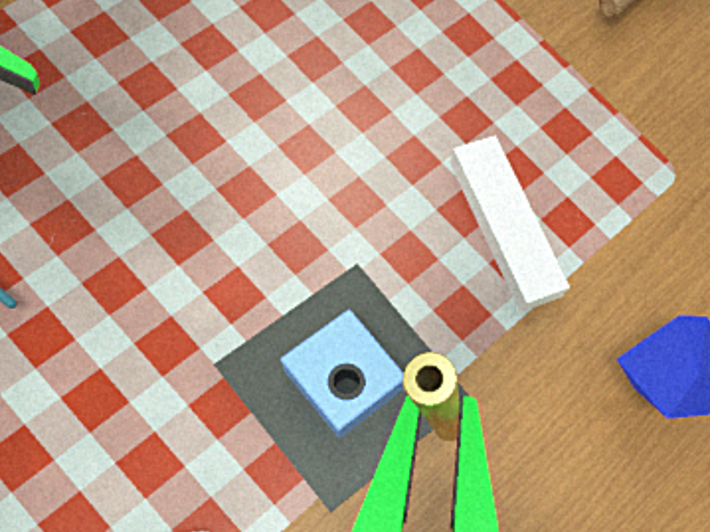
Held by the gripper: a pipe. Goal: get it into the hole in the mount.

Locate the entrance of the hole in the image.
(346, 381)
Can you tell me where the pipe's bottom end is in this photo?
(448, 428)
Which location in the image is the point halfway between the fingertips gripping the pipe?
(442, 398)
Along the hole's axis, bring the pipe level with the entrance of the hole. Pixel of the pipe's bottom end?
(447, 429)
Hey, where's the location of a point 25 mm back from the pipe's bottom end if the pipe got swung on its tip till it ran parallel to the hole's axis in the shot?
(460, 415)
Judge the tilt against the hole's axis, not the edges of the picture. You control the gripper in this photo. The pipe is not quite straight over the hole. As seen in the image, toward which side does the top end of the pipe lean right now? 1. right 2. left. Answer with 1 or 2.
2
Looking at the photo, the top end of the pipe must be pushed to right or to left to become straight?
right
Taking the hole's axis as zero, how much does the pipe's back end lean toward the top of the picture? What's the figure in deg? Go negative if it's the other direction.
-6.1
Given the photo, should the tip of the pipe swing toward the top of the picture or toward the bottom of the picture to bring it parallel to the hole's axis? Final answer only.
down
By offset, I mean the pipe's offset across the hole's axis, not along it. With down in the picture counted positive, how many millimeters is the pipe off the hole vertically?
19 mm
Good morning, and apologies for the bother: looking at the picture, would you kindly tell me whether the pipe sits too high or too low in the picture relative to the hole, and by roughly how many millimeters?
Too low, by 19 mm
